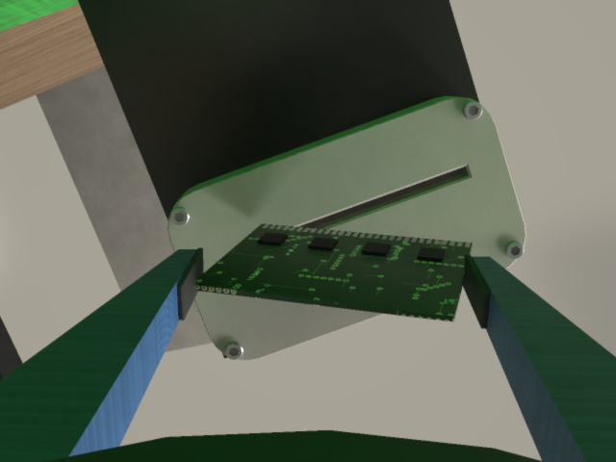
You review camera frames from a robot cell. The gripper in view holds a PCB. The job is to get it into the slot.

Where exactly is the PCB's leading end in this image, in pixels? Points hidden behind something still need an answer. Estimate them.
x=362, y=235

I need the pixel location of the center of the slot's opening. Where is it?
x=369, y=206

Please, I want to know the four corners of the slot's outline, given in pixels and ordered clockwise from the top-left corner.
x=270, y=237, x=466, y=166, x=469, y=175, x=273, y=246

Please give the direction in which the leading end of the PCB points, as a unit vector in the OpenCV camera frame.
[0.29, -0.31, 0.91]

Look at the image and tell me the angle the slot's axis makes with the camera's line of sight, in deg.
12.9

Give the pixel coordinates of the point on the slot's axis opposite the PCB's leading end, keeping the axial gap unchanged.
x=375, y=213

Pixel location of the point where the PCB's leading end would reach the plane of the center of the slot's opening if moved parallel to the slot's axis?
x=357, y=226

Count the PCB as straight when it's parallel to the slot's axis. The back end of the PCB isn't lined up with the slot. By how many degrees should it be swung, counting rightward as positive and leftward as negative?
+20.1°

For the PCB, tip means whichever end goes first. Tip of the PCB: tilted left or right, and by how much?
Right by 20.1°

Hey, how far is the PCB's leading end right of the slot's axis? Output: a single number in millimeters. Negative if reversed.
-3.5

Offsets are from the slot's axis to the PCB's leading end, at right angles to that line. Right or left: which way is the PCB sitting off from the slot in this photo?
left

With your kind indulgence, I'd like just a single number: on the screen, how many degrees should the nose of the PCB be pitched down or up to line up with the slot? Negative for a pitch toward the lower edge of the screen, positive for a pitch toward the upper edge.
-6.5°

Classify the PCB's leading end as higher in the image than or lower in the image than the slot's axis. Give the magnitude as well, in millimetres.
5.9 mm lower

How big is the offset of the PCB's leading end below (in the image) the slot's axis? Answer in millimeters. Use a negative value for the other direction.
5.9

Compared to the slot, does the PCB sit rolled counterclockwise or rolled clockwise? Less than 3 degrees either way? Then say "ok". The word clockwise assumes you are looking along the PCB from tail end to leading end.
clockwise
